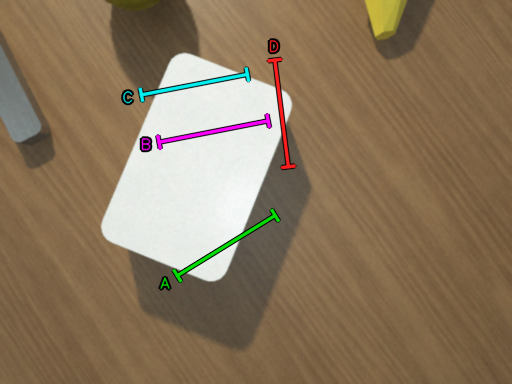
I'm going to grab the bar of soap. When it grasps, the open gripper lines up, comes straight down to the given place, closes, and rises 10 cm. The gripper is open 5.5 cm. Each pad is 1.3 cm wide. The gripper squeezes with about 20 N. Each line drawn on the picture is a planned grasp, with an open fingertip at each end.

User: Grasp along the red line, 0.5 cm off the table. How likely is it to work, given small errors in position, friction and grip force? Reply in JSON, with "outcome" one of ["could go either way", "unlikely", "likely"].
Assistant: {"outcome": "unlikely"}
